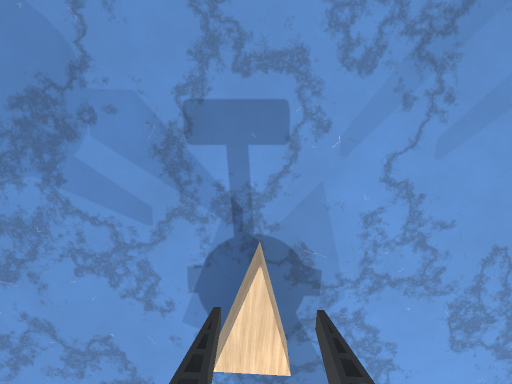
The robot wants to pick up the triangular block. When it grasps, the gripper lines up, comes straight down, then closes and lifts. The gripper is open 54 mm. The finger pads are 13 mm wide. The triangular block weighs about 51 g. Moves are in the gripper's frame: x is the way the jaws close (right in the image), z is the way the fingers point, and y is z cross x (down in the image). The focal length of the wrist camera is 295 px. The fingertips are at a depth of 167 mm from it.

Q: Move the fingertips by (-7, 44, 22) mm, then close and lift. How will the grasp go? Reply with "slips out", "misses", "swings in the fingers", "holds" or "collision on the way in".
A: misses

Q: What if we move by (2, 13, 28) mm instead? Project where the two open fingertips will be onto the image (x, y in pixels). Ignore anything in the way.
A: (228, 304) and (308, 306)

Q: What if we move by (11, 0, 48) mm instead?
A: (243, 272) and (318, 274)
